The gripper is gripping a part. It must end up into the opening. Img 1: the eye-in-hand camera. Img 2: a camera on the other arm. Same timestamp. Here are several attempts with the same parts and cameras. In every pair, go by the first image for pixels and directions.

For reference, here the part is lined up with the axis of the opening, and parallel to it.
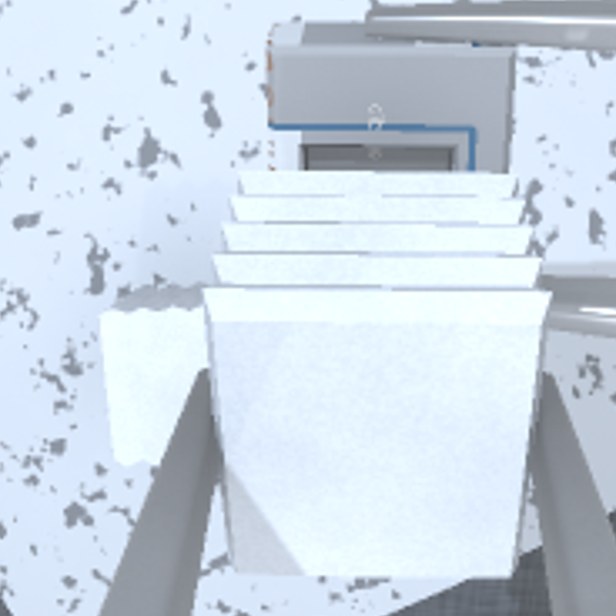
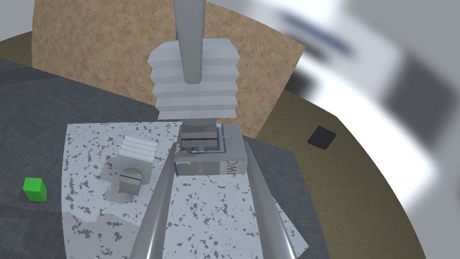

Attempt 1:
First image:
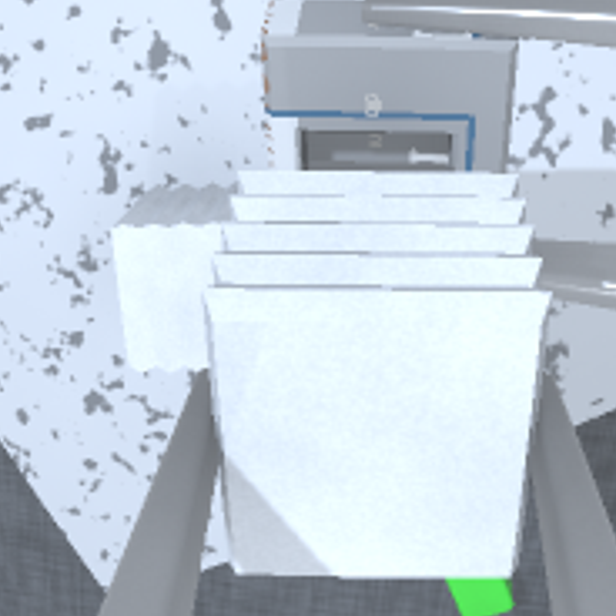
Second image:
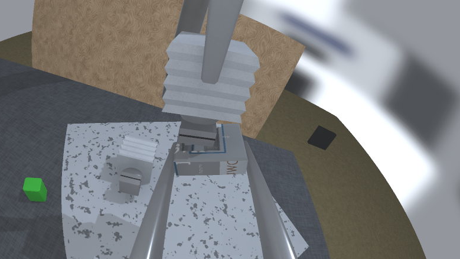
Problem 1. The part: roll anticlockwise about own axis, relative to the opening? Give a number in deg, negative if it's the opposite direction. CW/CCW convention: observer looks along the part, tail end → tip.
0
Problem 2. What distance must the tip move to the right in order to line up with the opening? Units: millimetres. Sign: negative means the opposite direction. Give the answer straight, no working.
-0.6
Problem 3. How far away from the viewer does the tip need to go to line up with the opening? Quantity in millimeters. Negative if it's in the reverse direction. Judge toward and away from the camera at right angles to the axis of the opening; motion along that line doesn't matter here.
-2.6
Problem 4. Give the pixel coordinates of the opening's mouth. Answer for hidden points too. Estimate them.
(375, 196)
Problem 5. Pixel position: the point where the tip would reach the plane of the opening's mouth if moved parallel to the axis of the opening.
(378, 207)
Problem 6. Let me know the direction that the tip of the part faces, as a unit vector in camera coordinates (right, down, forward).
[0.02, -0.51, 0.86]

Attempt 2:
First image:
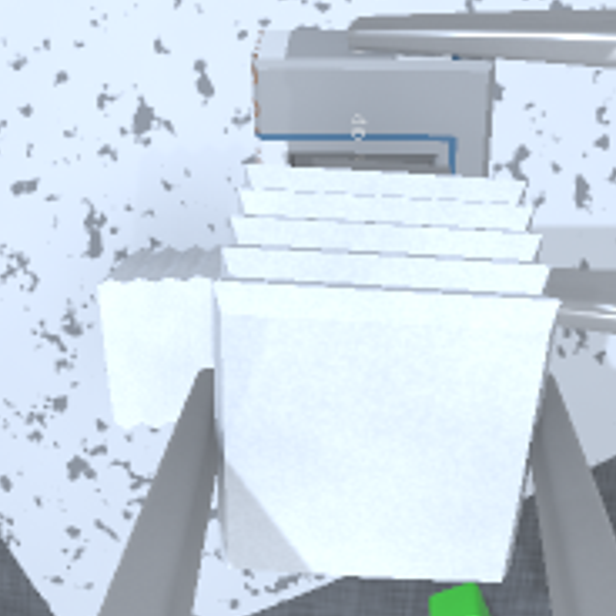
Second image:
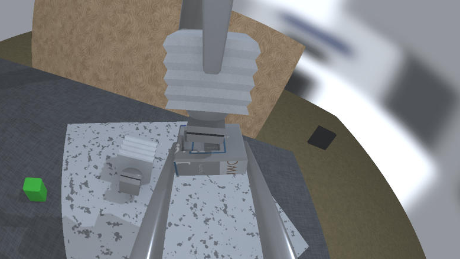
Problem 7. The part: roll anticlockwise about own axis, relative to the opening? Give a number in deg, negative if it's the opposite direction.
-3
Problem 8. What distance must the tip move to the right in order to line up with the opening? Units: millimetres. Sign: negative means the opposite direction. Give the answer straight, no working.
-3.2
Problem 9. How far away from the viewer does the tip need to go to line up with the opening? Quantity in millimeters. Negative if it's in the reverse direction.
4.7
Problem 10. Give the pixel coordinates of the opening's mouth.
(361, 219)
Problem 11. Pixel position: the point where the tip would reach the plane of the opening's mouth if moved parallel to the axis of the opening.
(377, 199)
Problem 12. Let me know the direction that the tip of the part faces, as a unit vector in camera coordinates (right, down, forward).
[0.02, -0.51, 0.86]

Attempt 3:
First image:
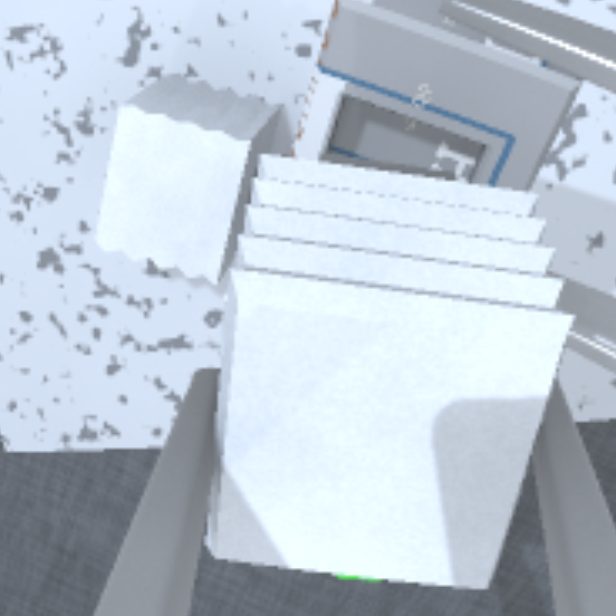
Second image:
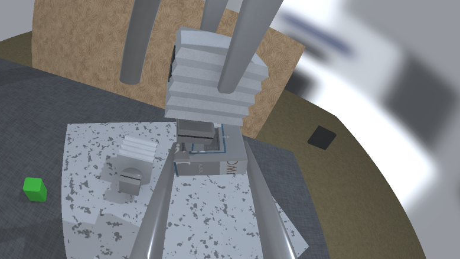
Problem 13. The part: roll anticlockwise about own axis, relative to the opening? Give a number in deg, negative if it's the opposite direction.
8
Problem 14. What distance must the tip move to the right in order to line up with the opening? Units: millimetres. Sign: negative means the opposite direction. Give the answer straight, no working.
0.4
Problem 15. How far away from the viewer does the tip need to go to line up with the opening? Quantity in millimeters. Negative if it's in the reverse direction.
-5.9
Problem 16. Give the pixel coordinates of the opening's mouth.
(394, 178)
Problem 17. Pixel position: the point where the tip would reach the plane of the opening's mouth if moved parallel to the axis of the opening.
(384, 199)
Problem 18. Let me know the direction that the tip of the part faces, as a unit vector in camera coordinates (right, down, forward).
[0.02, -0.51, 0.86]

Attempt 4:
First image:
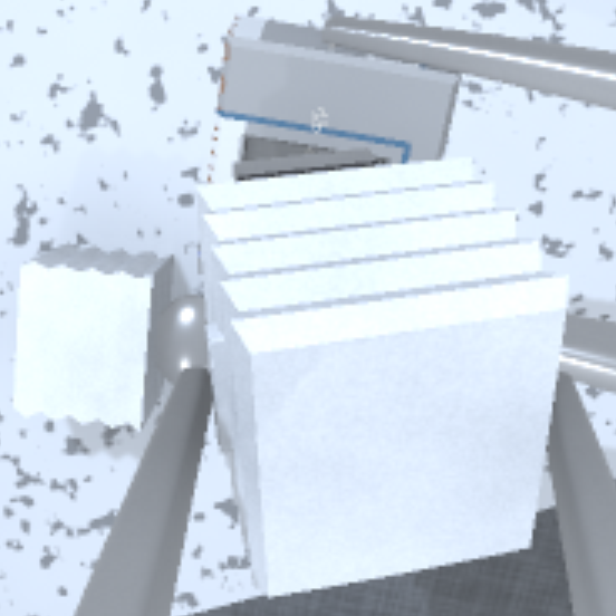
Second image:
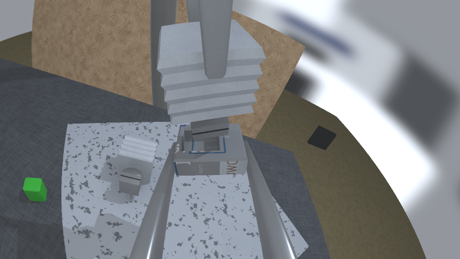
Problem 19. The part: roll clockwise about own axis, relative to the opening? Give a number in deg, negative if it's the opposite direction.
-10
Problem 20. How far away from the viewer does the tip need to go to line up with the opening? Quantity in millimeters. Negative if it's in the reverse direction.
6.1
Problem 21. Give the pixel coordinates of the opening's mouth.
(304, 214)
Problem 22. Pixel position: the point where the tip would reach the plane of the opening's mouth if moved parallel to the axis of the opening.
(305, 186)
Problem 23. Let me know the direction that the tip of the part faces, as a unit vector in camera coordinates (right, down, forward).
[-0.24, -0.53, 0.81]

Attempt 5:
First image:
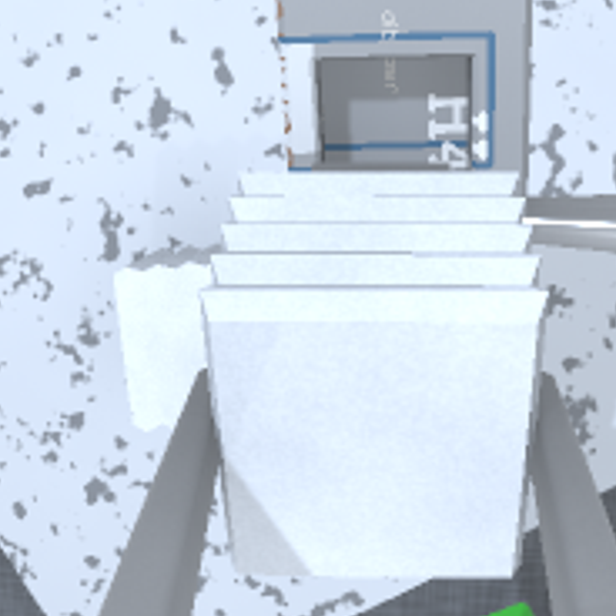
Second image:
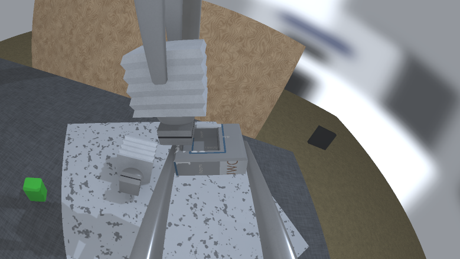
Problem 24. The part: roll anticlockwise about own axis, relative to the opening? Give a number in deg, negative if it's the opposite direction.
-2
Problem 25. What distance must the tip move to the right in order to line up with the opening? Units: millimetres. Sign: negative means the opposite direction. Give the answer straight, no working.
2.9
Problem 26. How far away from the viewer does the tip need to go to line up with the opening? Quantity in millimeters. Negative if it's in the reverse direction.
-17.7
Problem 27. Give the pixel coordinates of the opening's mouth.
(395, 133)
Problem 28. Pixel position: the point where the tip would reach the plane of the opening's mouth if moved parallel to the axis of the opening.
(381, 219)
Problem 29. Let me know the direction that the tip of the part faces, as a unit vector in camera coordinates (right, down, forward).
[0.04, -0.50, 0.86]
